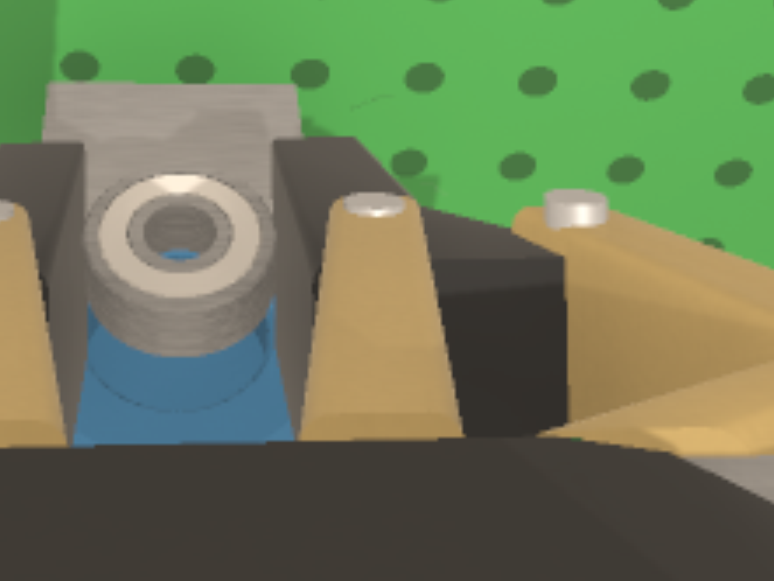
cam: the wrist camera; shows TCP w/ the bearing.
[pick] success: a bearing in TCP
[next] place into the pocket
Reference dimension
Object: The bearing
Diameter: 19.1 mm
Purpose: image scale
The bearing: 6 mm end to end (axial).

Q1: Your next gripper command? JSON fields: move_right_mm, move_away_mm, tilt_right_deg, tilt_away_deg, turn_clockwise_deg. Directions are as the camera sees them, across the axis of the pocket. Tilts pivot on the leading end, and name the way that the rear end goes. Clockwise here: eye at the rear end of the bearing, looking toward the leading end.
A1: {"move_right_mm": -0.3, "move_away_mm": 2.6, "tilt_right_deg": 1, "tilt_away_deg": 0, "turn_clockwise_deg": 0}
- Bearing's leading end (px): (179, 277)
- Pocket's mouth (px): (175, 324)
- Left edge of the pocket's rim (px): (82, 321)
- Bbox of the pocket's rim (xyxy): [82, 252, 268, 405]
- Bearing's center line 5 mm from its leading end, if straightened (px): (180, 242)
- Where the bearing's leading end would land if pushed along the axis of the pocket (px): (178, 345)
